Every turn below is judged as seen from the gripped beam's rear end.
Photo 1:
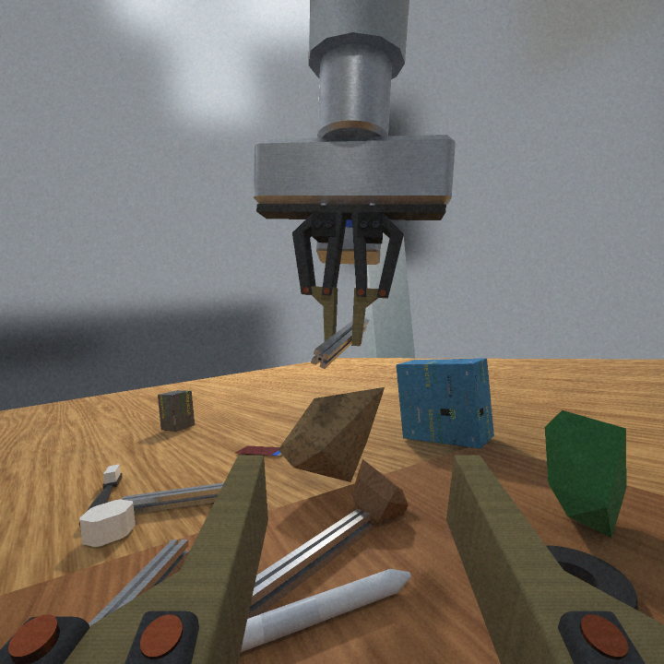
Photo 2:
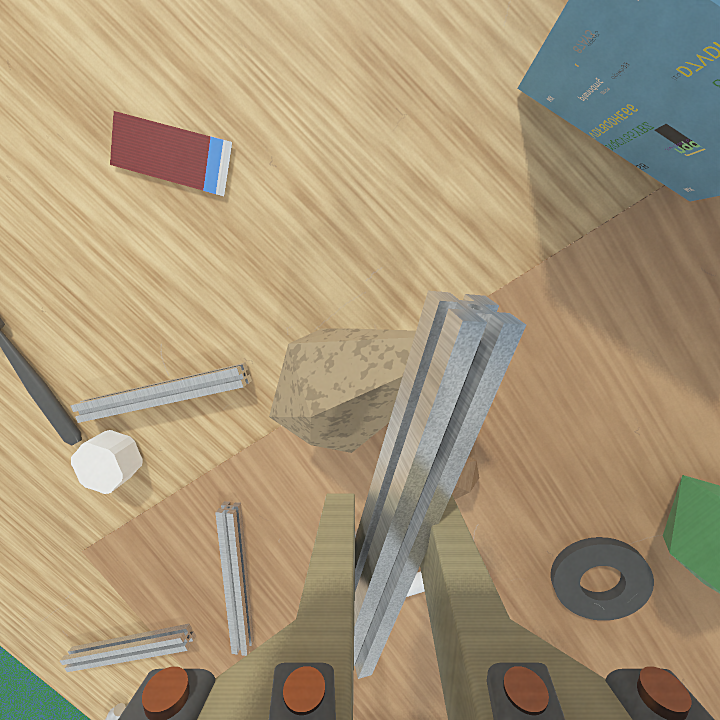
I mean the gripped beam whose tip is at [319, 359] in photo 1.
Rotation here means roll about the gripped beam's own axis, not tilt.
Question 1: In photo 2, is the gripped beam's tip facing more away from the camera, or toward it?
away
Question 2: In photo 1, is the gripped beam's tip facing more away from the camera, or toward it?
toward
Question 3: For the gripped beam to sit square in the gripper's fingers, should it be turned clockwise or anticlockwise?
clockwise
